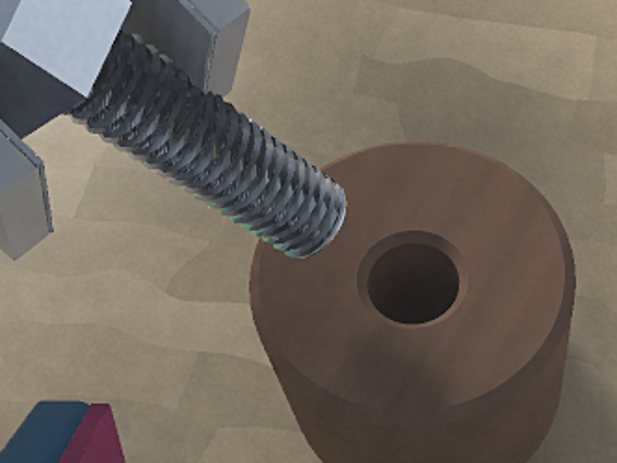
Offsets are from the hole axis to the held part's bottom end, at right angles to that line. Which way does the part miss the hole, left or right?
left
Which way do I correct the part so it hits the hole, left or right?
right
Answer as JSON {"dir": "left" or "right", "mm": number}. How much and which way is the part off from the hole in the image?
{"dir": "left", "mm": 11.4}
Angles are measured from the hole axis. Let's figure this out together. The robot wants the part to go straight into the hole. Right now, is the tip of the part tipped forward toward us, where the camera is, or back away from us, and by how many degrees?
Forward toward us, 9.7 degrees.
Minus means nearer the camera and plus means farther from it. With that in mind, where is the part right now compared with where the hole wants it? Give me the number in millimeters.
+5.2 mm
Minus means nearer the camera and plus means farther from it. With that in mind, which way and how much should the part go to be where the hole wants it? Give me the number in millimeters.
-5.2 mm
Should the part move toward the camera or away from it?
toward
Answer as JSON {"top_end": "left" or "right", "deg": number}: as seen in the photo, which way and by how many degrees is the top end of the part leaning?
{"top_end": "left", "deg": 32.8}
